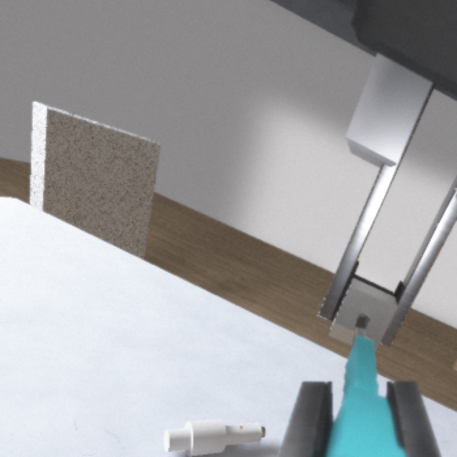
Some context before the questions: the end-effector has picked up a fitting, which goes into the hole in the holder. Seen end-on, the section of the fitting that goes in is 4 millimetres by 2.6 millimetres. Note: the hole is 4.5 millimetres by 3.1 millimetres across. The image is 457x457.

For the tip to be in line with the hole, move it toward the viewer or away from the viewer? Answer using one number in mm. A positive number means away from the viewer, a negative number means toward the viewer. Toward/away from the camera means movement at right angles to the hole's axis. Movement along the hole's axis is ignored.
-1
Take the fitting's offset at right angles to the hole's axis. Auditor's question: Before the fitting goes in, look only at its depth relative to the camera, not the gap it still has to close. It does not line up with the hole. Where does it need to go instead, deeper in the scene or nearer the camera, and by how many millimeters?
Nearer the camera, 1 mm
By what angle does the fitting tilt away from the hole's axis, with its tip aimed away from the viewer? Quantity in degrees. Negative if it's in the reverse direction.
-2
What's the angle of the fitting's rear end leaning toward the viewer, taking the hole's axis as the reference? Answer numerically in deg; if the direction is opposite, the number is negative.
-2
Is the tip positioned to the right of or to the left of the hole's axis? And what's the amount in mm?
Left, 1 mm
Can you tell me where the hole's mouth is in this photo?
(362, 321)
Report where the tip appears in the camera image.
(359, 335)
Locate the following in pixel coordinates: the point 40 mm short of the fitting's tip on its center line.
(359, 415)
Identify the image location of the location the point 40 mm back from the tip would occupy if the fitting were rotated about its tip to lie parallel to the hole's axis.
(352, 409)
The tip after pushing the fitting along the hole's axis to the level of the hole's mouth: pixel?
(360, 326)
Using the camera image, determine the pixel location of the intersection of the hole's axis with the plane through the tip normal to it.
(361, 330)
